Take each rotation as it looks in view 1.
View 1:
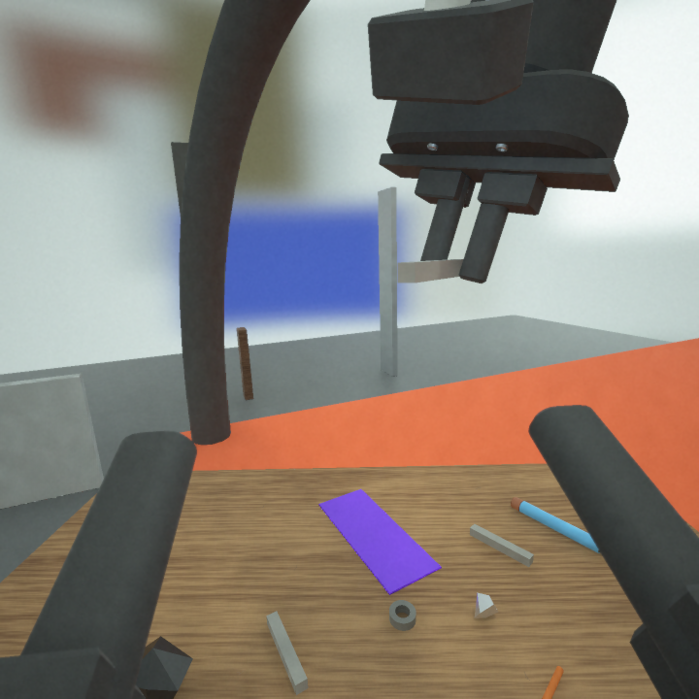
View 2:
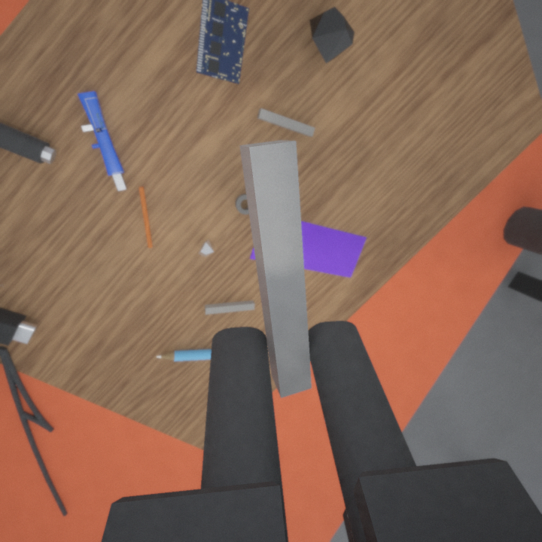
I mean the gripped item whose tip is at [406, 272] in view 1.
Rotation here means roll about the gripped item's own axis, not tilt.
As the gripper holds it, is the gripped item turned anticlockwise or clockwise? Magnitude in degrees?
anticlockwise, 11°
